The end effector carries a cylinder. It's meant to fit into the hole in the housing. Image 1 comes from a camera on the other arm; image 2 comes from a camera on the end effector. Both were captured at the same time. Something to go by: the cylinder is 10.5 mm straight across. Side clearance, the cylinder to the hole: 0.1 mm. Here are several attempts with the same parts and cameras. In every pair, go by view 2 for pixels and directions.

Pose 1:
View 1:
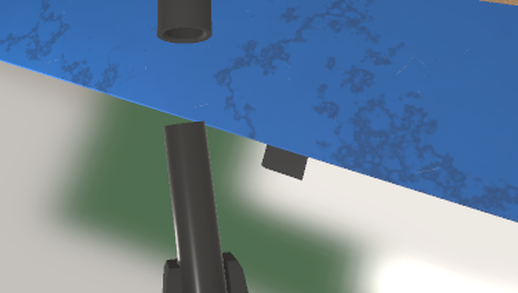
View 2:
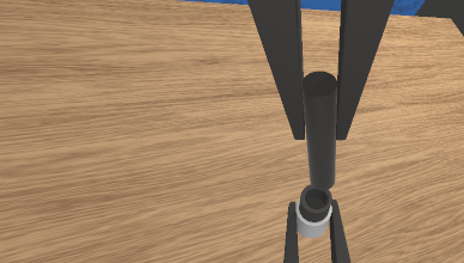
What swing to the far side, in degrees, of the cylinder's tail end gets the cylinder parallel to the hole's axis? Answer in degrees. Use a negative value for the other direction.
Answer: -4

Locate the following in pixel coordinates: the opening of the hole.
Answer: (316, 198)

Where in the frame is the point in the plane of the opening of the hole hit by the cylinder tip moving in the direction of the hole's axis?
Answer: (317, 202)

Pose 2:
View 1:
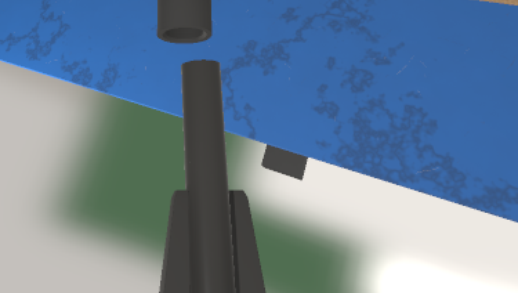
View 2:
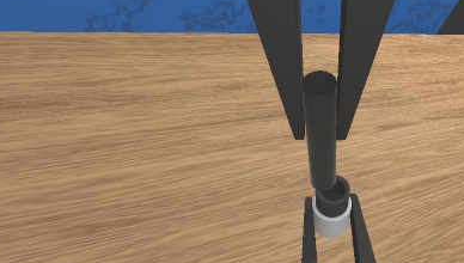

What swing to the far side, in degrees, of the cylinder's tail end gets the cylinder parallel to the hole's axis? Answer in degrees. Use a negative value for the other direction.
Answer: 0

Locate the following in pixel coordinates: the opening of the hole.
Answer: (332, 189)

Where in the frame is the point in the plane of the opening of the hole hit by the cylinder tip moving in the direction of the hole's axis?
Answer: (323, 190)

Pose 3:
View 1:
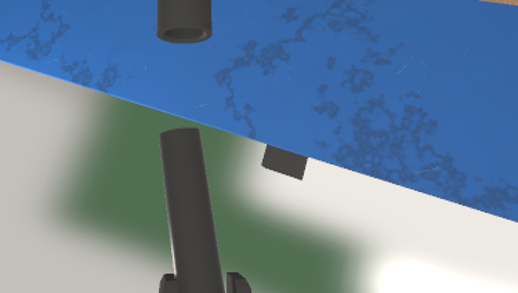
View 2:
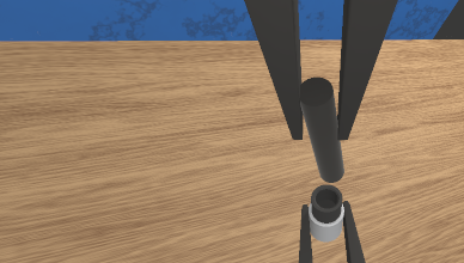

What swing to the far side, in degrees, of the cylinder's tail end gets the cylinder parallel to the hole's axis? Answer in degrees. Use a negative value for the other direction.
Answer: 7

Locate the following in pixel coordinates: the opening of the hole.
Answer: (326, 198)

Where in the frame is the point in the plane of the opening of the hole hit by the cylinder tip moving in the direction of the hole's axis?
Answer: (330, 201)

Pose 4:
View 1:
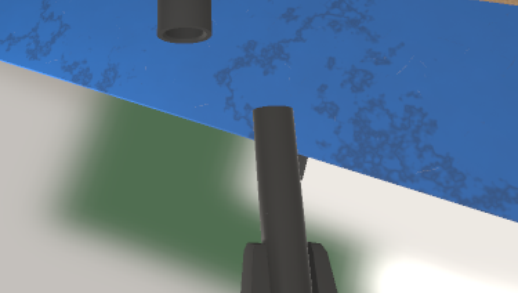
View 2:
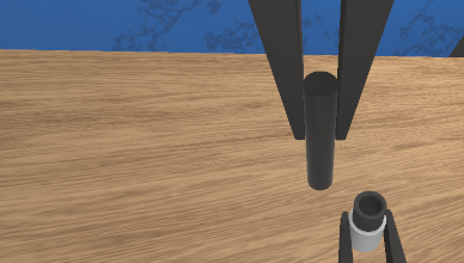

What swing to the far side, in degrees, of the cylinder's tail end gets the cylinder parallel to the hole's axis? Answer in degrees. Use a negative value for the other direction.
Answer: 3

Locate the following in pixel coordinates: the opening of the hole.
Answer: (370, 204)

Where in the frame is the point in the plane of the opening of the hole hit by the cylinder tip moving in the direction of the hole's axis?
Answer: (320, 204)

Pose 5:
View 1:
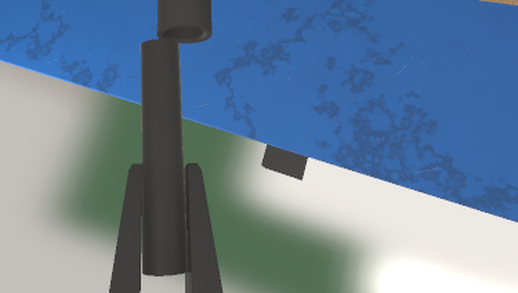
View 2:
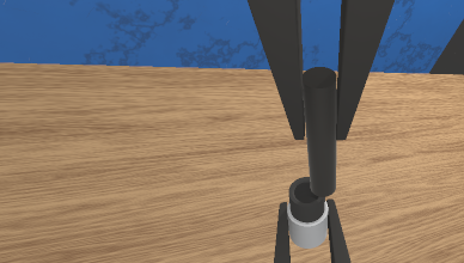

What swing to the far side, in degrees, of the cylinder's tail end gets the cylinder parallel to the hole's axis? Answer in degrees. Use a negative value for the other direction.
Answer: 0

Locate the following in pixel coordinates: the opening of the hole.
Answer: (306, 191)

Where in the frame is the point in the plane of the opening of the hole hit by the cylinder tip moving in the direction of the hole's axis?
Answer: (323, 190)

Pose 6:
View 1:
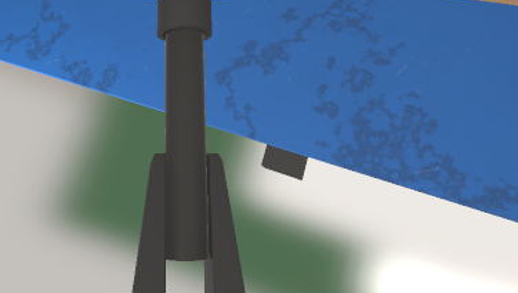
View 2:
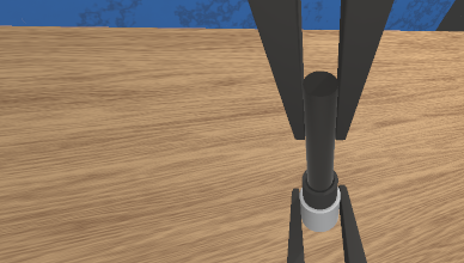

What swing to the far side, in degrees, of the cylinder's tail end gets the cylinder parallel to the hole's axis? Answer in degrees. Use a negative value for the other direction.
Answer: 0

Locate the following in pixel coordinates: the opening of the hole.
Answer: (320, 179)

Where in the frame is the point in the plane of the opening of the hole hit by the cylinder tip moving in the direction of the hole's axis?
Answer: (320, 179)
